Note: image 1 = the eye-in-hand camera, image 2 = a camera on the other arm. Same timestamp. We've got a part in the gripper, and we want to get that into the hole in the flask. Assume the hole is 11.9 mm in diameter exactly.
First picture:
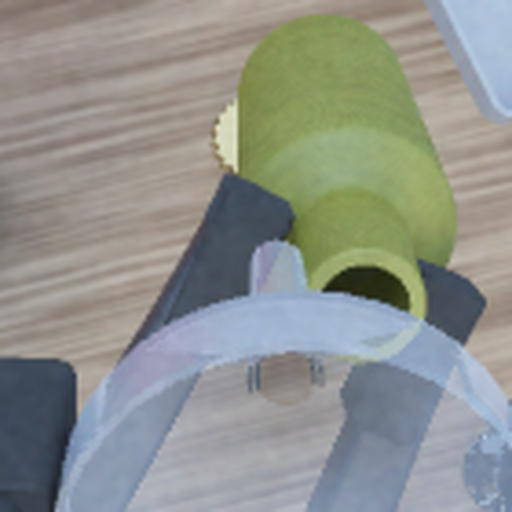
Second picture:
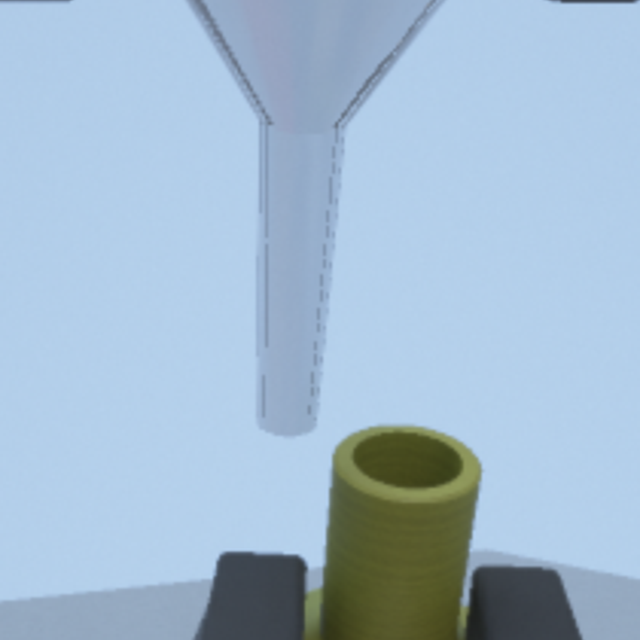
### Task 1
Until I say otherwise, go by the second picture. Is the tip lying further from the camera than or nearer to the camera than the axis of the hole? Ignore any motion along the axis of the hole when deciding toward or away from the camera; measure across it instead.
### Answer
further
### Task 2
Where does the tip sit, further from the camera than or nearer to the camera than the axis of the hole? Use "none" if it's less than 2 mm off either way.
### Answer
none
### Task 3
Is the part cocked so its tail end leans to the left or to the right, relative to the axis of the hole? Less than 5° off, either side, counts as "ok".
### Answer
ok
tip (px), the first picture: (277,264)
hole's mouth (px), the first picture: (363,308)
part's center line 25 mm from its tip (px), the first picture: (283,351)
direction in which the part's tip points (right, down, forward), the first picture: [0.03, -0.42, 0.91]
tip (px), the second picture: (286,421)
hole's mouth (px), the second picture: (407,459)
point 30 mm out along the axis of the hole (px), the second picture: (440,182)
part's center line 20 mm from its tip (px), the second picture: (296,241)
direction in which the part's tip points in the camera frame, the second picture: [-0.08, 0.83, 0.55]
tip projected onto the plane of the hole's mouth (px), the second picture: (285,443)
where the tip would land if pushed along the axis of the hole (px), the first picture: (276,256)
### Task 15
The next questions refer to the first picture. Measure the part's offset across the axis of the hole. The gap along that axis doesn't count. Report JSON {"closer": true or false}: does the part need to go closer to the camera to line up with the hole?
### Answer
{"closer": false}
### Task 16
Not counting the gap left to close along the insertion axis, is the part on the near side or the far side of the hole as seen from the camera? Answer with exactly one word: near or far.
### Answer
near
